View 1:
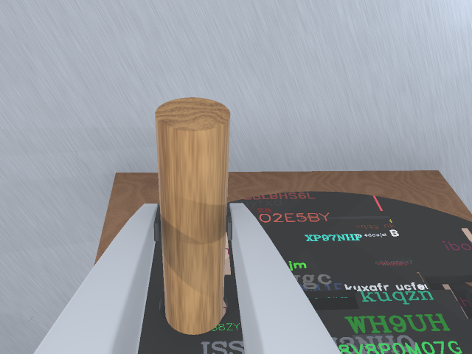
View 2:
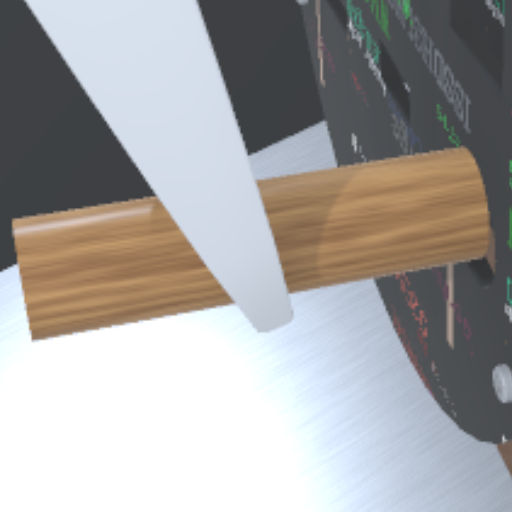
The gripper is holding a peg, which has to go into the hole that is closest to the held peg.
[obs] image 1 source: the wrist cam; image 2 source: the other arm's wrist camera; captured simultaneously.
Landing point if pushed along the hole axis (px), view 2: (472, 202)
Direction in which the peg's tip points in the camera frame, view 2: [0.94, -0.16, 0.30]
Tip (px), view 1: (194, 311)
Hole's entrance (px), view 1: (193, 303)
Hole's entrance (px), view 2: (473, 222)
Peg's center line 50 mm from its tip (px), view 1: (193, 168)

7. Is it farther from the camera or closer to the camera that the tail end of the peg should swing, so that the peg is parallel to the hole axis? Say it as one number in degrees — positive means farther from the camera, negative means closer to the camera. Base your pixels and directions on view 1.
+1.2

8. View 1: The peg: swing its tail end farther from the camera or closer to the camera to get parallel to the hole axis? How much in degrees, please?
Farther, 1.2°
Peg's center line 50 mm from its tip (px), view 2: (132, 261)
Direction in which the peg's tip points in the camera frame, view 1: [-0.04, 0.83, 0.55]
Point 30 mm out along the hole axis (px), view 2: (277, 260)
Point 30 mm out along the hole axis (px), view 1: (192, 223)
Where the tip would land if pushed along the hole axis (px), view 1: (194, 312)

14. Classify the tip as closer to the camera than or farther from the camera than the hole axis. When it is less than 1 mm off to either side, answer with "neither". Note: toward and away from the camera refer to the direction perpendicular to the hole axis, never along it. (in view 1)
Closer
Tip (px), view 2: (470, 202)
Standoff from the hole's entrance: 0.3 mm
